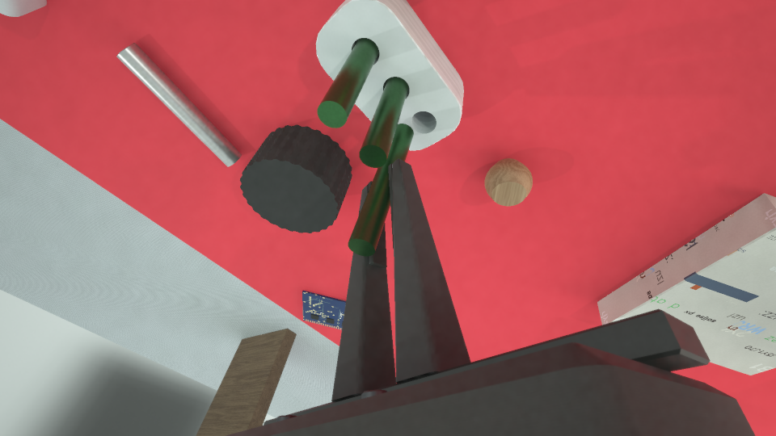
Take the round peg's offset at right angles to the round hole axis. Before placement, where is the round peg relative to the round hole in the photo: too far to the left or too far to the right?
It's too far to the left.
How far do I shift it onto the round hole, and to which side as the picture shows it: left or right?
6.9 mm to the right
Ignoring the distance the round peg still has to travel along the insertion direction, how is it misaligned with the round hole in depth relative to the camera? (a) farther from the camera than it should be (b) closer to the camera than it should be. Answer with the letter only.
a
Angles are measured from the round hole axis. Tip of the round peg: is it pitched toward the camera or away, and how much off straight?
Toward, 3°
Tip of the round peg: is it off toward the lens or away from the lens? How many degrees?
Toward the lens, 3°
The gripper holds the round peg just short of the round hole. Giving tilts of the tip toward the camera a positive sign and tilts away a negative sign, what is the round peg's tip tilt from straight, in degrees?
+3°
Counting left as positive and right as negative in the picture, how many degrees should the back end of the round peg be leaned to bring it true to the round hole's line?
-3°
